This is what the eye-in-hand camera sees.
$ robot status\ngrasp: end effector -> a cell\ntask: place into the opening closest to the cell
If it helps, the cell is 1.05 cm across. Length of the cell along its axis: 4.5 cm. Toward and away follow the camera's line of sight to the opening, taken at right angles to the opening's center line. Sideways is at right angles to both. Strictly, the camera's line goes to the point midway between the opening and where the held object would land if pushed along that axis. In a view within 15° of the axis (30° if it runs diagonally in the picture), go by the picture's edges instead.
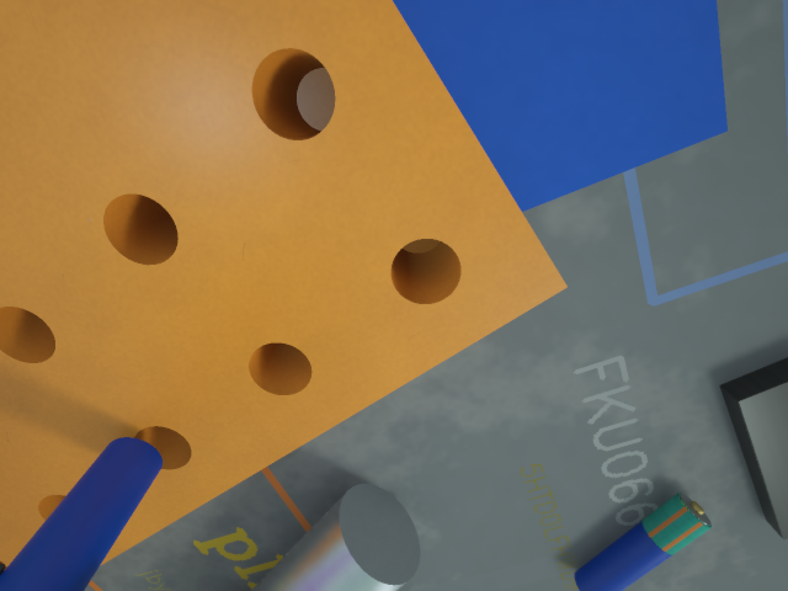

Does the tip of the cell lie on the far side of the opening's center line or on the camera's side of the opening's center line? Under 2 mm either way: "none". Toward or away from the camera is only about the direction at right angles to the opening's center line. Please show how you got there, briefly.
Leading end at (135, 456), opening at (162, 448)
Gap along the axis ≈ 1.3 mm
Pushed straight in, it lands at (139, 451)
Its miss has a component of 12.9 px away from the camera
Scale that way ≈ 3.77 px/mm
Offset = 12.9 / 3.77 = 3.4 mm
Answer: far side

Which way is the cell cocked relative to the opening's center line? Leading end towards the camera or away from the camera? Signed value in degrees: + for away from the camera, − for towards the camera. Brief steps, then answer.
If it were straight, the cell would be seen about 53° from end-on
It's seen about 55° from end-on
Its back end leans 55 - 53 = 2° away from the camera, so its leading end points towards the camera
Answer: -2

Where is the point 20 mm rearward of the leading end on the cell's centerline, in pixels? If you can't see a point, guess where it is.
(58, 562)

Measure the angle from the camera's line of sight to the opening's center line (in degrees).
51 degrees

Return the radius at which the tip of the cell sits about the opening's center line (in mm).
4.7 mm
